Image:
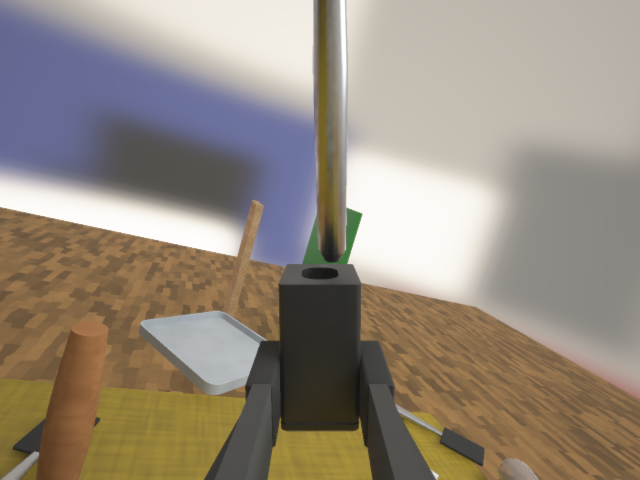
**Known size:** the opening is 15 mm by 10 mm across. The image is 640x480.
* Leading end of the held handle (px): (331, 255)
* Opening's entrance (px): (319, 272)
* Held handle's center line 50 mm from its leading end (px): (329, 63)
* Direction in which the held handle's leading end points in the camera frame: [0.02, 0.87, 0.49]
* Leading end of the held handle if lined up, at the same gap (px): (319, 258)
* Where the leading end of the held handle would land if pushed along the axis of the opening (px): (331, 269)

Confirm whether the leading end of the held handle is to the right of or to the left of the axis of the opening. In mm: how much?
Right, 3.3 mm

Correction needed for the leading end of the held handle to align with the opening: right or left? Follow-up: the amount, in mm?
Left, 3.3 mm

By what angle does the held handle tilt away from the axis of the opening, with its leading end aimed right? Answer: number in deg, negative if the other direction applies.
+1

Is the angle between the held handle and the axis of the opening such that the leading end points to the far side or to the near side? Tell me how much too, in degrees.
Far side, 22°

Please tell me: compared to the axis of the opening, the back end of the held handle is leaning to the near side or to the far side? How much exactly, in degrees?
Near side, 22°

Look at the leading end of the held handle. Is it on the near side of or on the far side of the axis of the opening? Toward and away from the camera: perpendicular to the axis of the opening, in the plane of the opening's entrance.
Far side

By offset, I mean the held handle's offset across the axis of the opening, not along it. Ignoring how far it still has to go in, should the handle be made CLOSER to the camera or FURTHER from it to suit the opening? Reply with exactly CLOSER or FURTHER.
CLOSER
